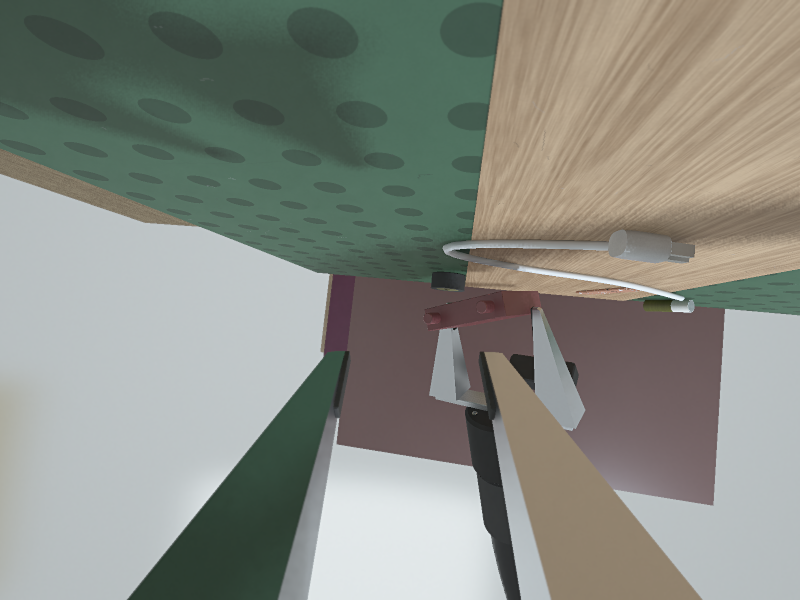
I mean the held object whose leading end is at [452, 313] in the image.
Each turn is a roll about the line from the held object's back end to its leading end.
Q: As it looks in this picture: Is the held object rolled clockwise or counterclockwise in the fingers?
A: counterclockwise

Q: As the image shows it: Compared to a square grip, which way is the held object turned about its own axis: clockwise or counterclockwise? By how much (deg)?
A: counterclockwise, 13.9°

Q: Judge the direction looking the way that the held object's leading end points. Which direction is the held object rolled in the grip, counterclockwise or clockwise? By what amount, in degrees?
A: clockwise, 13.9°

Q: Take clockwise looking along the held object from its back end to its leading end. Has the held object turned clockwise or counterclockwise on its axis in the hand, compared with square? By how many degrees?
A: clockwise, 13.9°
